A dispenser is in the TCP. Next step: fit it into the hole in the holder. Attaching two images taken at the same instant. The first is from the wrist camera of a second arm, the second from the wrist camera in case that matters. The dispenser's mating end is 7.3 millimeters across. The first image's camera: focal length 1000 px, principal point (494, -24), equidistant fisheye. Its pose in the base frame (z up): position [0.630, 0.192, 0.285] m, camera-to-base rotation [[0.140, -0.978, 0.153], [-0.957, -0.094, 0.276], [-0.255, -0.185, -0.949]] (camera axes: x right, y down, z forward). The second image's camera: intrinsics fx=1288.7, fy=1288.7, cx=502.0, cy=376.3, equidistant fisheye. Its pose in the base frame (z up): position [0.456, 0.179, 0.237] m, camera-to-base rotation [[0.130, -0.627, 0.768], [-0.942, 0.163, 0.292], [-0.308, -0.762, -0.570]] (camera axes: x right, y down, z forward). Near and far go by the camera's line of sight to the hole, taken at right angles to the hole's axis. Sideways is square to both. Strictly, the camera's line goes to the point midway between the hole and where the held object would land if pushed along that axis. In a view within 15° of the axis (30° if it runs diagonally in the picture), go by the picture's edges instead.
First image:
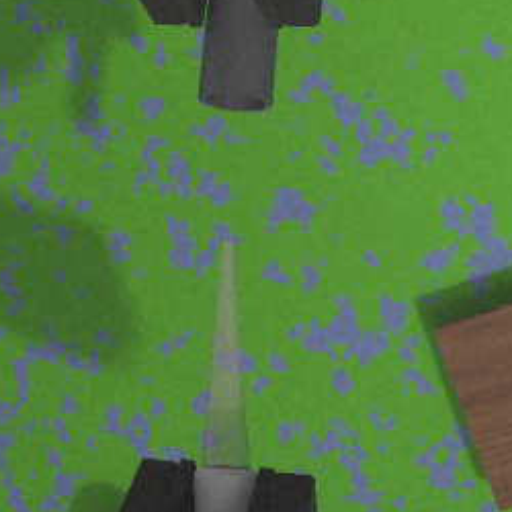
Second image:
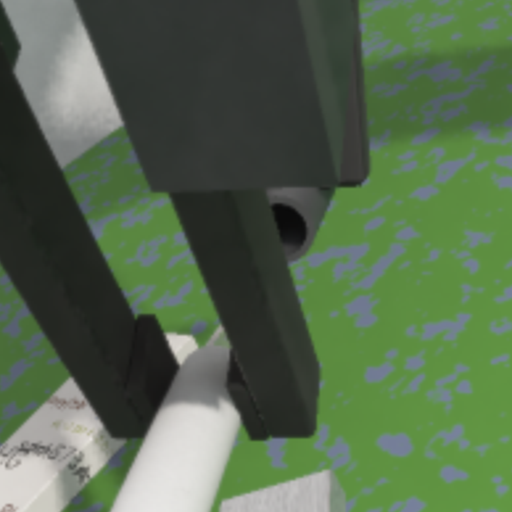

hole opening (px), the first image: (235, 101)
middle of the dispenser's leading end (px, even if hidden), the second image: (257, 284)
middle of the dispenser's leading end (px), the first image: (228, 240)
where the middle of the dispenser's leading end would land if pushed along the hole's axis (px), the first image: (237, 104)
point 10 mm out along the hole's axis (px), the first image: (230, 163)
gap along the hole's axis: 21.8 mm
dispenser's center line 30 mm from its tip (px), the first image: (225, 435)

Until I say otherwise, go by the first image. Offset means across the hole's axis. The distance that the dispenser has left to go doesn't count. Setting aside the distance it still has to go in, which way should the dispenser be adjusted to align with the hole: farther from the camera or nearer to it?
Nearer

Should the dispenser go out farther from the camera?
No
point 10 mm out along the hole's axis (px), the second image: (269, 249)

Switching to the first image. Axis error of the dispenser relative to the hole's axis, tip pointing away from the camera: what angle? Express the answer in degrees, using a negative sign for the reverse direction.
1

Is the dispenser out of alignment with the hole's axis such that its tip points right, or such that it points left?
left

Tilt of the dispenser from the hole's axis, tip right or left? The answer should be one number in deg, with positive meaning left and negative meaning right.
2
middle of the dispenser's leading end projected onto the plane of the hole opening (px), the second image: (280, 238)
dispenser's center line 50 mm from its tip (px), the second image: (194, 430)
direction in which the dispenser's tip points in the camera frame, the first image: [-0.03, -0.91, 0.40]
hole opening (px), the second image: (279, 230)
